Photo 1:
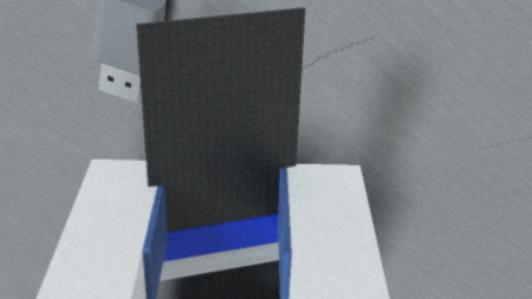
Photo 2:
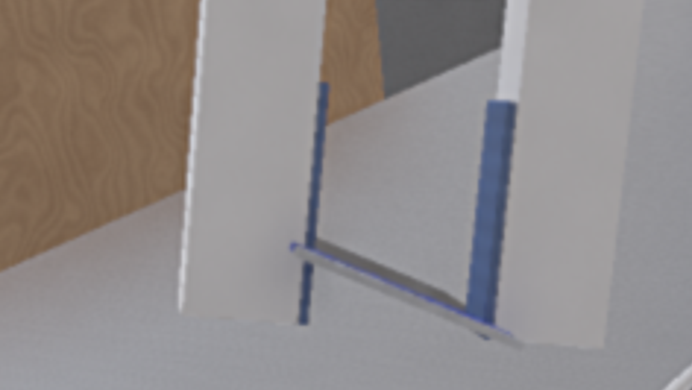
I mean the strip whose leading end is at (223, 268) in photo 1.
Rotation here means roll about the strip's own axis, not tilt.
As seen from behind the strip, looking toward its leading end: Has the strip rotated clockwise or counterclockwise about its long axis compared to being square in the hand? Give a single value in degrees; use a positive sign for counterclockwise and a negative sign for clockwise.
+18
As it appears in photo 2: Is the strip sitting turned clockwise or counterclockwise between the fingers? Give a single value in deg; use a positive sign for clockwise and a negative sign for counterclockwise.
+18
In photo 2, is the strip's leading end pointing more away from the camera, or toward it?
Toward
